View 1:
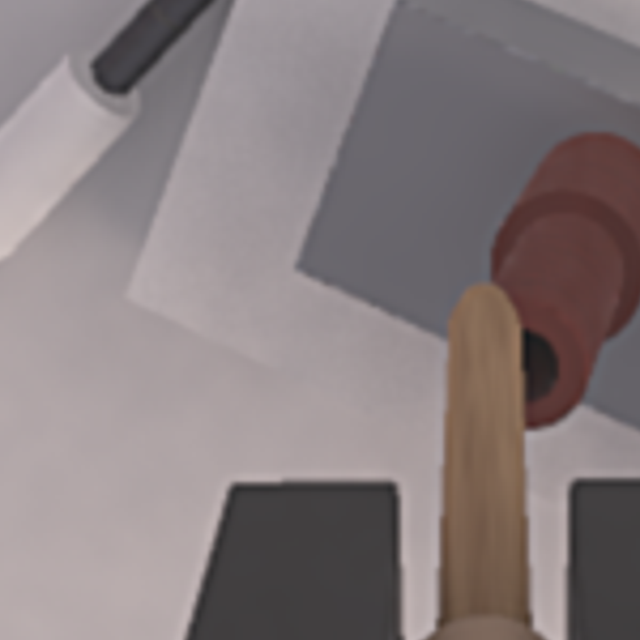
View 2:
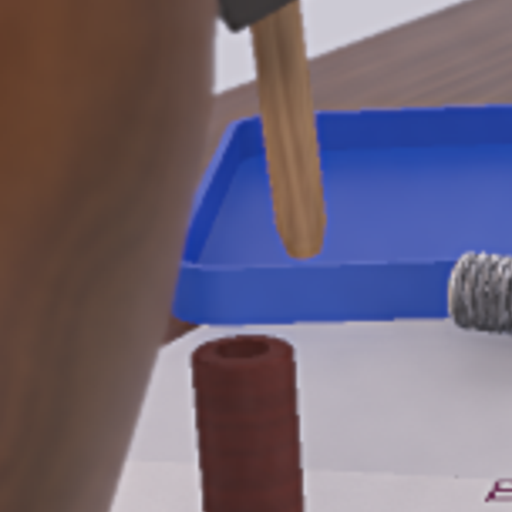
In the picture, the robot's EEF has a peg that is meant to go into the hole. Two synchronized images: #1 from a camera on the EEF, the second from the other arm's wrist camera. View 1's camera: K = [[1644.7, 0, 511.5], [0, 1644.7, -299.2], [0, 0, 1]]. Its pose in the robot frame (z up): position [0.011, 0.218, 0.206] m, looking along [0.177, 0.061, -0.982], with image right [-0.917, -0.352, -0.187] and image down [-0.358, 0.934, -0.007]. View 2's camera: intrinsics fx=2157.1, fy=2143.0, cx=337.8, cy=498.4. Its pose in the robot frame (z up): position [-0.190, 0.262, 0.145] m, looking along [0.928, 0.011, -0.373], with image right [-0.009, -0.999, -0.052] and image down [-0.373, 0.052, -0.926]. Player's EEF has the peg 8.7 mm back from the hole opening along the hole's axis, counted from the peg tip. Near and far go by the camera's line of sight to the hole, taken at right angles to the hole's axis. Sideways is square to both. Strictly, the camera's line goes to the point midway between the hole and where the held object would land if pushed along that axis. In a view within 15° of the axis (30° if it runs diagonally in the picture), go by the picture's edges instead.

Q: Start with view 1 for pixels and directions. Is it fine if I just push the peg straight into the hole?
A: Not yet. Tilt the peg's back end 14 degrees left, pivoting on its tip. Shift the peg 4.6 mm right and 6.2 mm farther from the camera. Then slide it straight in.
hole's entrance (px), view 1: [522, 365]
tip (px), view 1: [484, 306]
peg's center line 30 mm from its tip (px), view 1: [484, 576]
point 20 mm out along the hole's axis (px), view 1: [468, 484]
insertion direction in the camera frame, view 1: [0.19, 0.01, 0.98]
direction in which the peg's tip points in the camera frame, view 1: [-0.02, -0.13, 0.99]
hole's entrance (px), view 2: [242, 349]
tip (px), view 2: [304, 250]
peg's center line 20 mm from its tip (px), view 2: [281, 64]
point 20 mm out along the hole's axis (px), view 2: [227, 151]
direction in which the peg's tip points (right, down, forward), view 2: [0.10, 0.81, 0.58]
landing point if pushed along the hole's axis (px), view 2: [309, 333]
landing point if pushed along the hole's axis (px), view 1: [506, 266]
